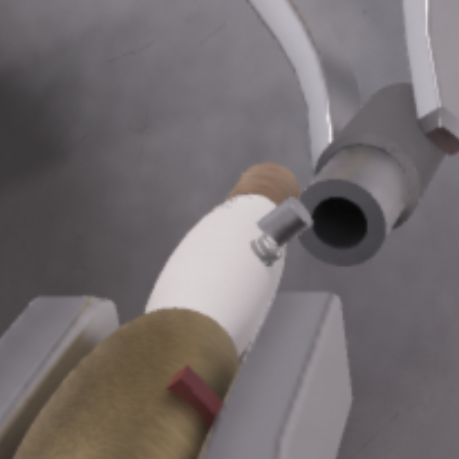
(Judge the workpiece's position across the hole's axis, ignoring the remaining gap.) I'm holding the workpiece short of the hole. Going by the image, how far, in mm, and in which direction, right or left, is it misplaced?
4 mm, left

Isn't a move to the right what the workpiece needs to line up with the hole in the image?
Yes

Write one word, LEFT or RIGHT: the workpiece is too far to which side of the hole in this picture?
LEFT

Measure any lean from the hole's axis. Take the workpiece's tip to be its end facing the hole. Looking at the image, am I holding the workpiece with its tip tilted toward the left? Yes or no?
Yes

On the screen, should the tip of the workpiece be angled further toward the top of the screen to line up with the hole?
Yes

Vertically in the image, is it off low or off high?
High
